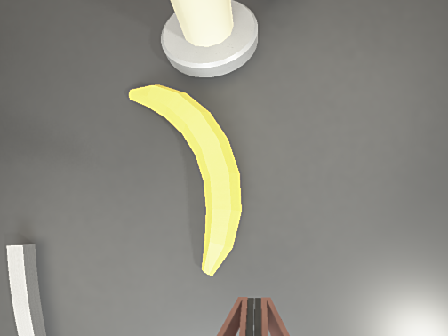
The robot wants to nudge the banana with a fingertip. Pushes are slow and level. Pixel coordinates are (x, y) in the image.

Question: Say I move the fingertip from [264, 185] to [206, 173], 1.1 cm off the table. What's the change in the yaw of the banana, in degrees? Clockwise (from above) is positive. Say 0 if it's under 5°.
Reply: 13
